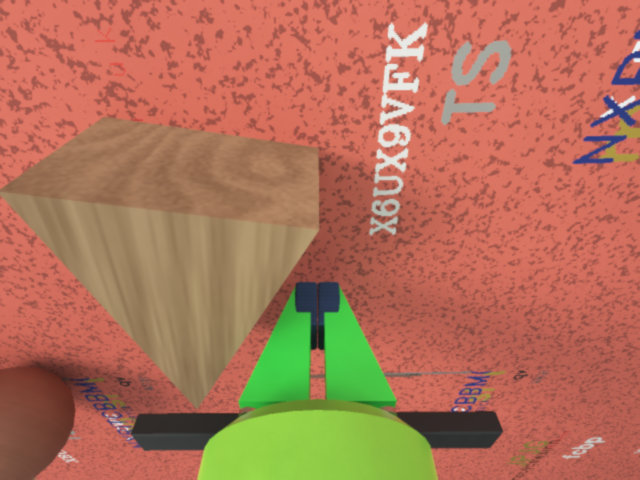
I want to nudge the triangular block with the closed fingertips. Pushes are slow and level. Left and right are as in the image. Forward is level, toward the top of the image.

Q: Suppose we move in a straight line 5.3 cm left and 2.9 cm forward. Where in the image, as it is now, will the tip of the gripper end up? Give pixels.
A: (161, 239)

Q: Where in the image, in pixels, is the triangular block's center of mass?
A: (202, 251)

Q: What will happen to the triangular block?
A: It slides, and turns clockwise by about 55° (seen from above).
